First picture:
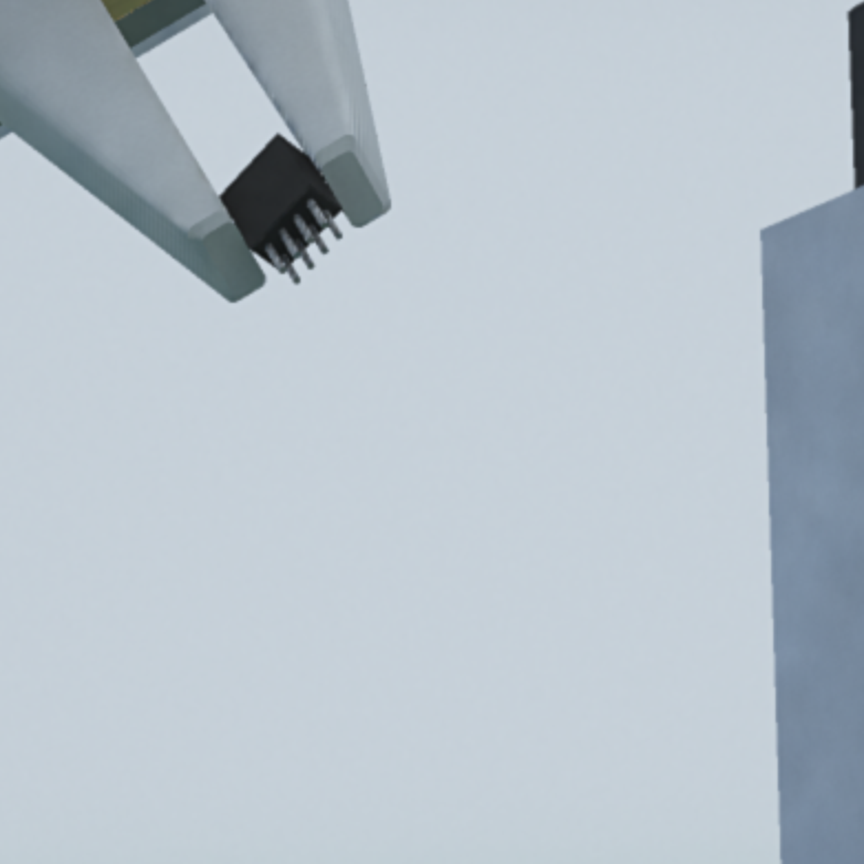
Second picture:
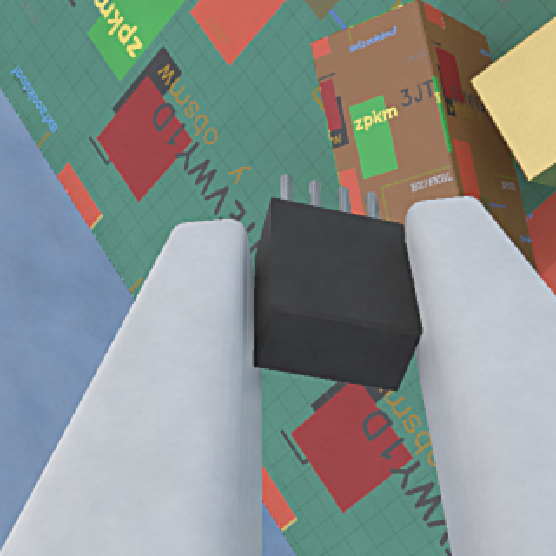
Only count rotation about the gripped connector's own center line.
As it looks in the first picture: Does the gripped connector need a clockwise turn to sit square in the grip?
yes
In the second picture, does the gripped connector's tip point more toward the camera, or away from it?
away
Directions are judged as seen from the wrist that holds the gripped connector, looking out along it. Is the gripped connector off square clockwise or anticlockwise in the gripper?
clockwise
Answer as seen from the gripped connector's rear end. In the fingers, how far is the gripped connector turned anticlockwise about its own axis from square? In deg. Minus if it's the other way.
-20
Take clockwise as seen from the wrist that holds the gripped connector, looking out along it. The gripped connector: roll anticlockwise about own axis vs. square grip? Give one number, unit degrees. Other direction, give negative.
-20
